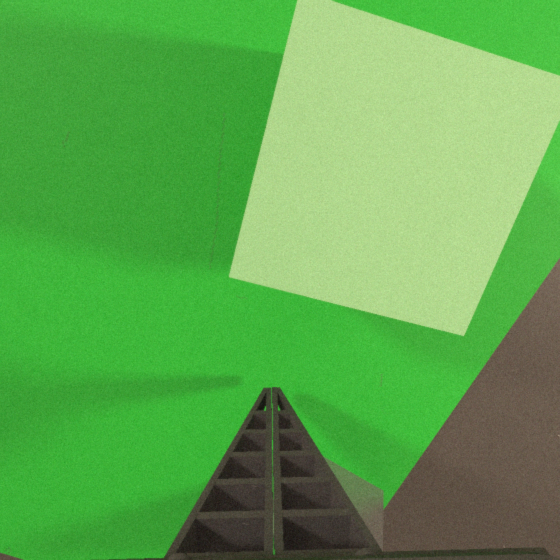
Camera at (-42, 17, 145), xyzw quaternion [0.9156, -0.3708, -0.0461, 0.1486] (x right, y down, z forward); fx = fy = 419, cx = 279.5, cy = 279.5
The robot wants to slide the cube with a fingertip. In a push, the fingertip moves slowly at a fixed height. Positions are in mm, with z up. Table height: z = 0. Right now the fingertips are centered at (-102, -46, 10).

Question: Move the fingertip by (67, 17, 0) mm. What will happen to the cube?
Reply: It slides, and turns counterclockwise by about 20° (seen from above).

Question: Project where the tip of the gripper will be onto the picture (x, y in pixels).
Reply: (382, 236)

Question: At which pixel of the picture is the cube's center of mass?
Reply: (363, 175)

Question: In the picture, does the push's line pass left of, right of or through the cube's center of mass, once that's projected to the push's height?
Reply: Right of it

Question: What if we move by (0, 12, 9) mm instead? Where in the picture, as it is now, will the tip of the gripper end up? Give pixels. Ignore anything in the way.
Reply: (247, 386)

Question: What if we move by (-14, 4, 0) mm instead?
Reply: (236, 409)

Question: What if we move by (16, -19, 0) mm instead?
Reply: (338, 396)
